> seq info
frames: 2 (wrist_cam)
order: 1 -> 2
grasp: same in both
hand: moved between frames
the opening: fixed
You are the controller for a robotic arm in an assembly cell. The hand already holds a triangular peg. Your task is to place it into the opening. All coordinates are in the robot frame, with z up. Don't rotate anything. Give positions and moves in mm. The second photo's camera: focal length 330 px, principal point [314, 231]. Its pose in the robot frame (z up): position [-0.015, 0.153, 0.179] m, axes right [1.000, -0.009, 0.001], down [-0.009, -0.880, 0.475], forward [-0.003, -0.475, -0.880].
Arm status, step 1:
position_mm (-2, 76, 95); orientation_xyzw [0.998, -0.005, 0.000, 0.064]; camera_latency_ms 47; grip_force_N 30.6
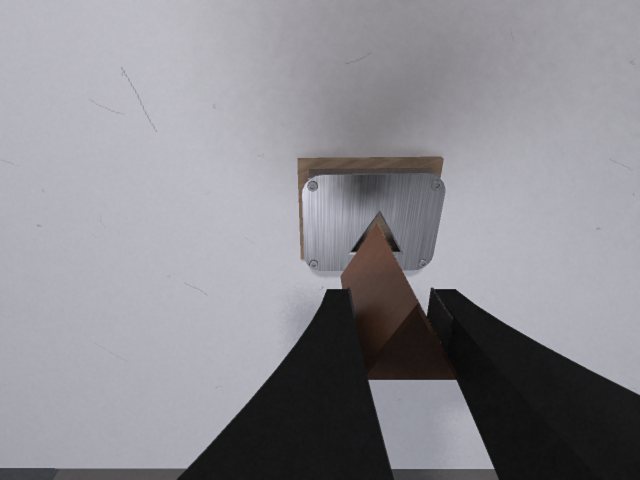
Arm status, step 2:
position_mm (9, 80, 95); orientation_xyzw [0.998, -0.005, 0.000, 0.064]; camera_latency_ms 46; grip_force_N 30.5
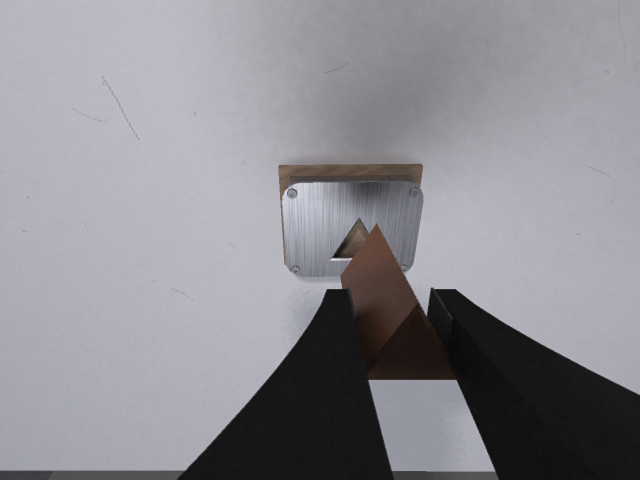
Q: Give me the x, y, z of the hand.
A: (9, 80, 95)
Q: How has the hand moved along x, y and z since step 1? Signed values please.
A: (11, 4, 0)
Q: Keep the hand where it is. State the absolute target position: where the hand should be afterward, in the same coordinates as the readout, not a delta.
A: (9, 80, 95)
